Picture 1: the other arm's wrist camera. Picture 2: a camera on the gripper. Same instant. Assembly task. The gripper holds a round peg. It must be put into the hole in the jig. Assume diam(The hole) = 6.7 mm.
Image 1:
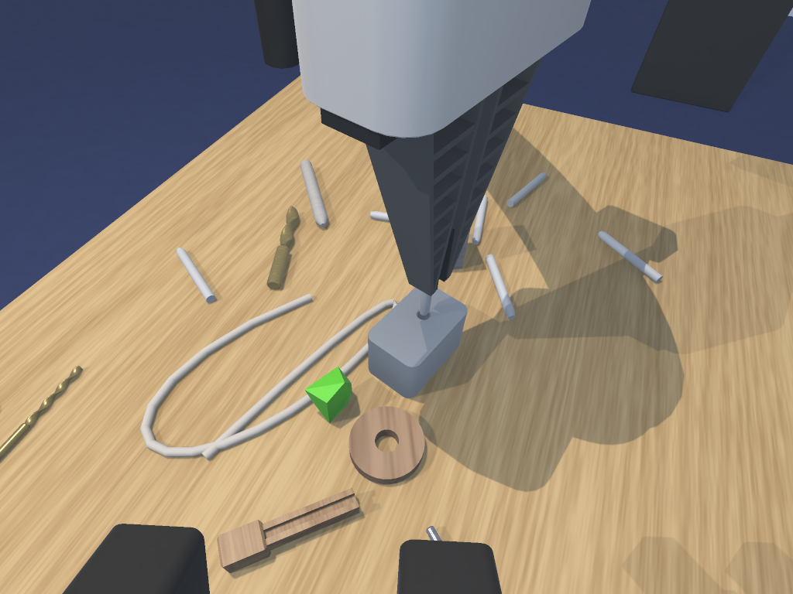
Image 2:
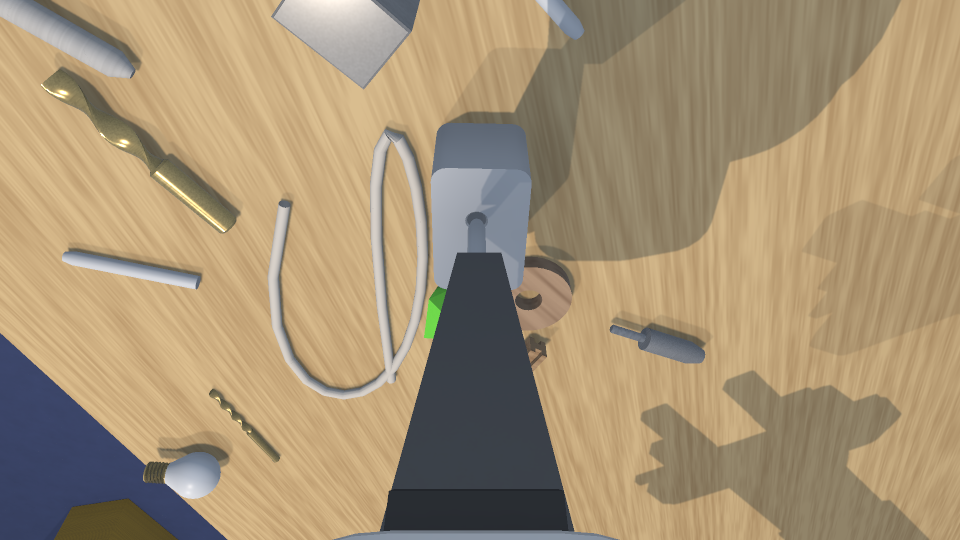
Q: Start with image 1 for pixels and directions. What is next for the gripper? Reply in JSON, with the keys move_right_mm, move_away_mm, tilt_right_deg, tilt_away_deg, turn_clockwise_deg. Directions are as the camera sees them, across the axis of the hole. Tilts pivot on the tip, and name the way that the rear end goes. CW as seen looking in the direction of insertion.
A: {"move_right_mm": 0.0, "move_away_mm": 0.0, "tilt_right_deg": 0, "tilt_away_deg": 0, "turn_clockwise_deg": 0}
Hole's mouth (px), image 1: (423, 314)
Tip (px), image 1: (423, 312)
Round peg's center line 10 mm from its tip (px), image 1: (425, 300)
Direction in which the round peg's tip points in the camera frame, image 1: [-0.04, 0.65, 0.76]
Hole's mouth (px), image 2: (476, 221)
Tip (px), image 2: (476, 223)
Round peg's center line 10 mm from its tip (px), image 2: (476, 241)
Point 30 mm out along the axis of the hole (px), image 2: (476, 277)
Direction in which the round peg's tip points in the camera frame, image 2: [0.00, -0.63, 0.77]
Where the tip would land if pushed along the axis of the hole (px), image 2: (476, 221)
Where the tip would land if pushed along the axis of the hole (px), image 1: (423, 314)
